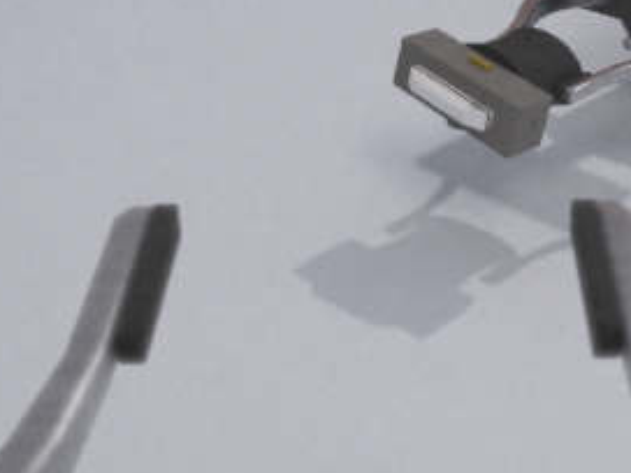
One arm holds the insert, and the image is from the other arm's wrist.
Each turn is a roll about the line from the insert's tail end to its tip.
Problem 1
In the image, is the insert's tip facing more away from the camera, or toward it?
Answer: Toward
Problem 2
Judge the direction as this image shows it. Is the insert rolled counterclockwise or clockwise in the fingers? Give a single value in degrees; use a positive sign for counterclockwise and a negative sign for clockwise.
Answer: -10
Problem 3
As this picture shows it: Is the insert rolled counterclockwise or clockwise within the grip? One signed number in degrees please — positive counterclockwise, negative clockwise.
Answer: -10
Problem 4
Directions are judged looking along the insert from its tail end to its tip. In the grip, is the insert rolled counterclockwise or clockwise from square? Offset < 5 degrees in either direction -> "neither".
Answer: Counterclockwise
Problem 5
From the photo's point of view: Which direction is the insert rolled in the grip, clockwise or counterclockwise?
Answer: Clockwise
